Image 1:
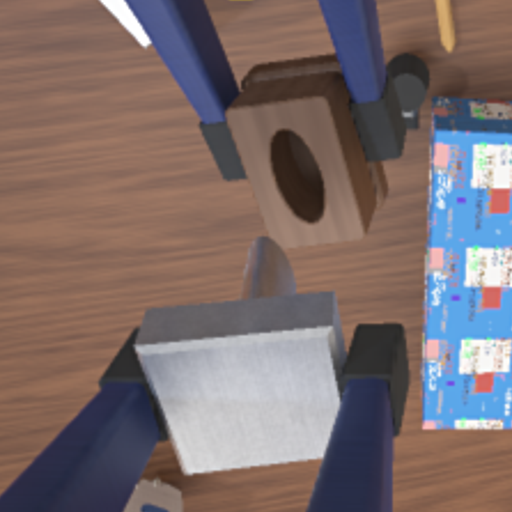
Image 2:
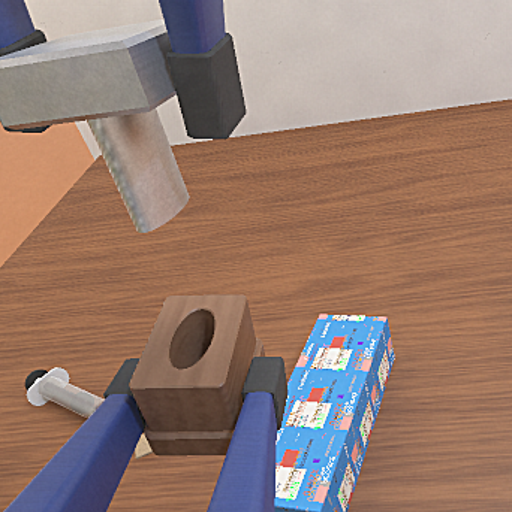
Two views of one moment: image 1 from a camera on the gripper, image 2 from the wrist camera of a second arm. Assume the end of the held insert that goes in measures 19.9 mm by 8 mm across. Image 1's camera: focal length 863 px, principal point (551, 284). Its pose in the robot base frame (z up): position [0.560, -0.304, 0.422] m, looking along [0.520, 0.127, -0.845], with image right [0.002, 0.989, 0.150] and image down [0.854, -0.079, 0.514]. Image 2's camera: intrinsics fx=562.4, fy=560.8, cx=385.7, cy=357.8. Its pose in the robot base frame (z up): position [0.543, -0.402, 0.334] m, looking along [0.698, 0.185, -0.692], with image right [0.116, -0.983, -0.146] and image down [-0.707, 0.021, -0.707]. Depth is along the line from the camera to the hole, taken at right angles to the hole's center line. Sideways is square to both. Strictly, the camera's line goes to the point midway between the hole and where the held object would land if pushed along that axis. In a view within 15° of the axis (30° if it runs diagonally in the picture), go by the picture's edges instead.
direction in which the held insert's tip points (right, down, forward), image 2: [0.15, 0.78, 0.61]
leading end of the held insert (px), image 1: (272, 280)
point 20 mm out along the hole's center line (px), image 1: (272, 224)
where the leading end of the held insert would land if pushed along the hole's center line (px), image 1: (308, 206)
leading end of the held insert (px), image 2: (164, 211)
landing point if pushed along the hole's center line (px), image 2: (197, 318)
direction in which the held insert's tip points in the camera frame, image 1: [-0.16, -0.60, 0.78]

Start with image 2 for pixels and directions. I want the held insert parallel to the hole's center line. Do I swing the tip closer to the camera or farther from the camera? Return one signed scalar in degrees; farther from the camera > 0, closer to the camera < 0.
9

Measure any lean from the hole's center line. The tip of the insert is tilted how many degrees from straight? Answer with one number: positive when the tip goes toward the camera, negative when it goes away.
+9°
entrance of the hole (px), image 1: (298, 178)

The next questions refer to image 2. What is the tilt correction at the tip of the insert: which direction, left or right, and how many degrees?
Left, 5°
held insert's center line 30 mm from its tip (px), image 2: (99, 55)
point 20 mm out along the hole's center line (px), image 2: (169, 267)

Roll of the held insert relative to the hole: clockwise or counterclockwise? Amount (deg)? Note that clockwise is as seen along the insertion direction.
clockwise, 8°

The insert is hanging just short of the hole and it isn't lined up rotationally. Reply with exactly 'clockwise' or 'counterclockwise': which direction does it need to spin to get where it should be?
counterclockwise
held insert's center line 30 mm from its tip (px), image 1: (255, 395)

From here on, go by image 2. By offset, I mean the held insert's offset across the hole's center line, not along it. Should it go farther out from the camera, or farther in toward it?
Farther in toward the camera, 6.3 mm.

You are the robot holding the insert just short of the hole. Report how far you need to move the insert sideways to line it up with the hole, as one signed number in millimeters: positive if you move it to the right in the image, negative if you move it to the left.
-2.3 mm

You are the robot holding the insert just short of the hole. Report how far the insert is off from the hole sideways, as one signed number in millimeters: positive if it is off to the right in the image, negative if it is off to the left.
+2.3 mm
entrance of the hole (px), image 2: (192, 336)

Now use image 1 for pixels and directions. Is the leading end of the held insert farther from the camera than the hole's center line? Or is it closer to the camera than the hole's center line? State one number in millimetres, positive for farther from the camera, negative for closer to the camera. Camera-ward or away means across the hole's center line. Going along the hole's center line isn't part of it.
4.9
